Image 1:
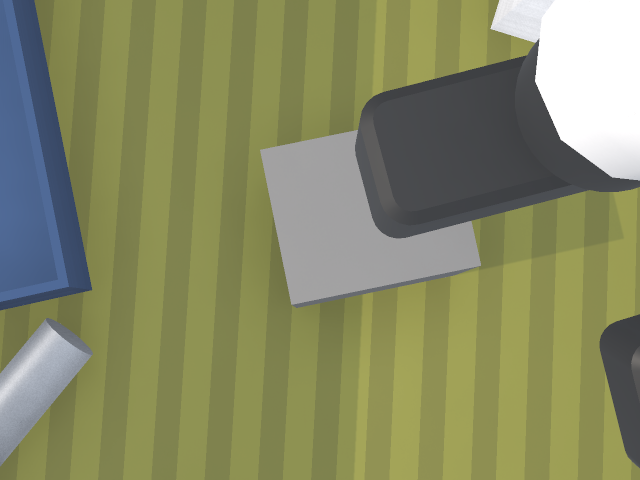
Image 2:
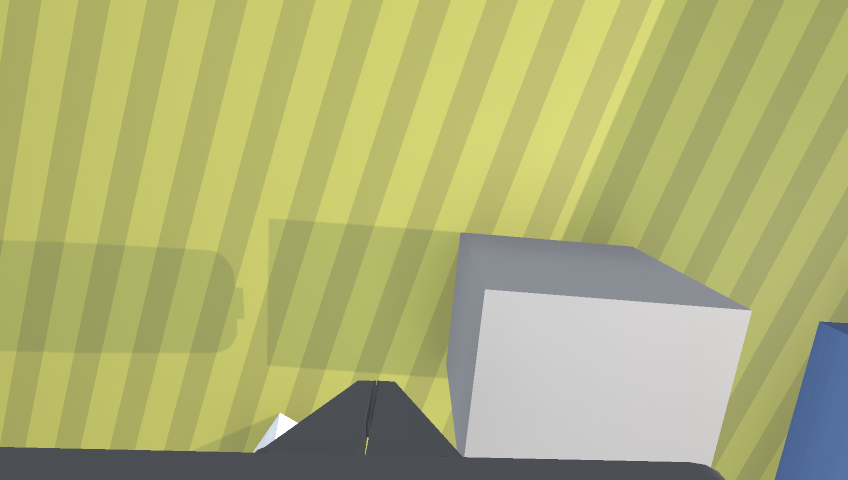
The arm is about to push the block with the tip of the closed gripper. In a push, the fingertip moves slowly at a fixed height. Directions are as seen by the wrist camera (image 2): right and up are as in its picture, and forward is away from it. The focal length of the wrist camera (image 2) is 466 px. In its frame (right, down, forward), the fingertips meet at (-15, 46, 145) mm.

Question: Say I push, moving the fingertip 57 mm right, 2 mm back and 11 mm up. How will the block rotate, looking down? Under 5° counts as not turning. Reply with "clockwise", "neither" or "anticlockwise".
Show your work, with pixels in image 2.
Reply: The push goes from (376, 387) to (561, 354).
In image 2, it goes mostly right.
The center of mass is at (561, 343). Projected to the push's height, it's at (591, 387).
The push's line passes above the center of mass.
Pushing right, above the center of mass, turns it clockwise.
Answer: clockwise
